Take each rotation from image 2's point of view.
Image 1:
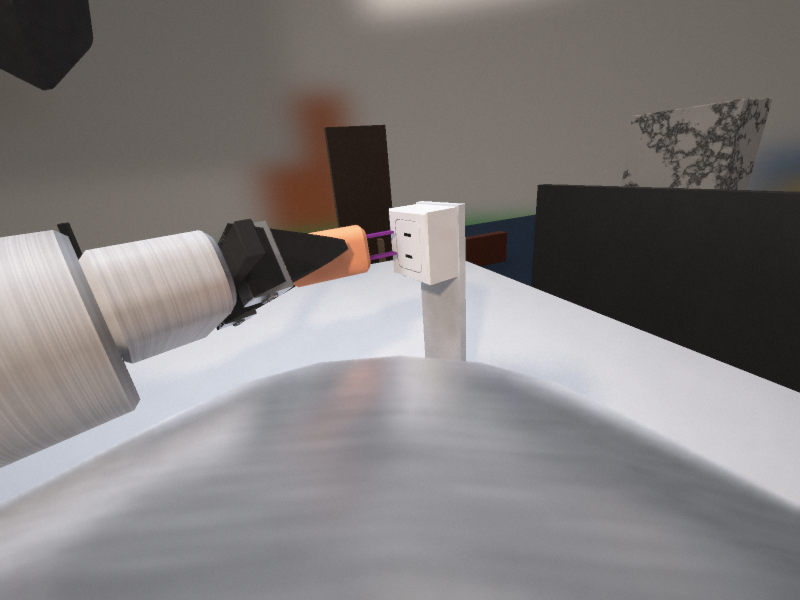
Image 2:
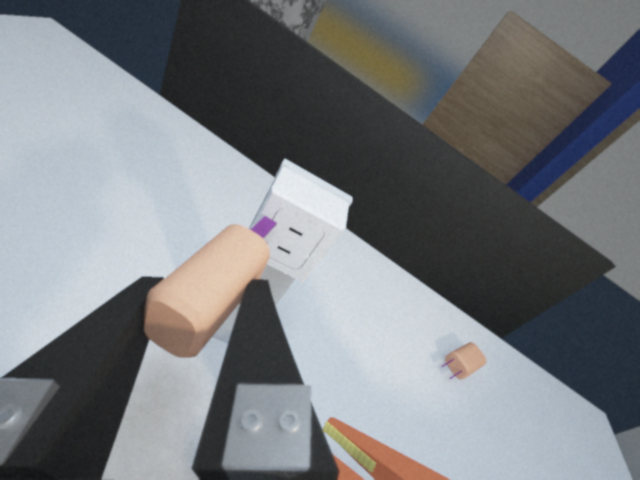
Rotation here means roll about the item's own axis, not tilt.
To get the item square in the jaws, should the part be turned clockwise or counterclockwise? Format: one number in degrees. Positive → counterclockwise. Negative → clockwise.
24

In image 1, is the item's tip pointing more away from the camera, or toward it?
away
